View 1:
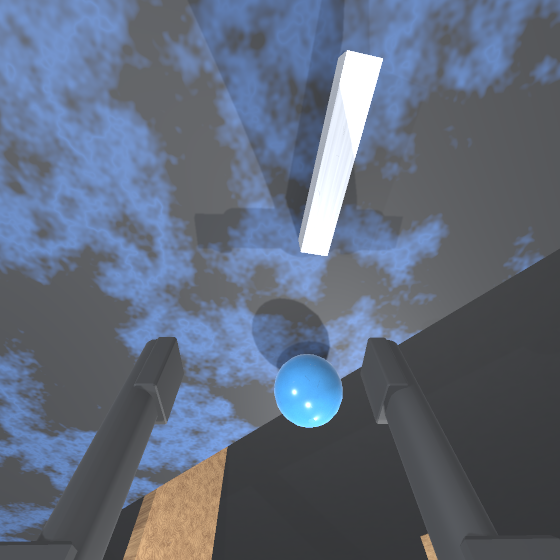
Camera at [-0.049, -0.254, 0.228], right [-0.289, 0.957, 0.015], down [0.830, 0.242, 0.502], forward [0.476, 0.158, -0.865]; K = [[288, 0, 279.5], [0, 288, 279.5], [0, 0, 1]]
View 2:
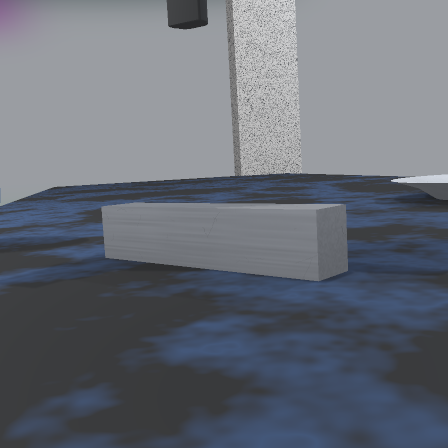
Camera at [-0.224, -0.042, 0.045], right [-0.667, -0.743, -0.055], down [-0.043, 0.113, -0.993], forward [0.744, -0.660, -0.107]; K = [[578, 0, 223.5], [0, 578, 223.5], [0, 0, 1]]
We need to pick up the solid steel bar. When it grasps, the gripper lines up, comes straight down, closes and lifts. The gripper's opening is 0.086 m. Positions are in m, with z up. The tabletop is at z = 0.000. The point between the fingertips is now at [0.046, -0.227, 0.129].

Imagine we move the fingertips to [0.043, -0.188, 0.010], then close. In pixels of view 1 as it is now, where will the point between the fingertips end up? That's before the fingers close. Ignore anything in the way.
[319, 259]

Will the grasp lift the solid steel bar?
No.
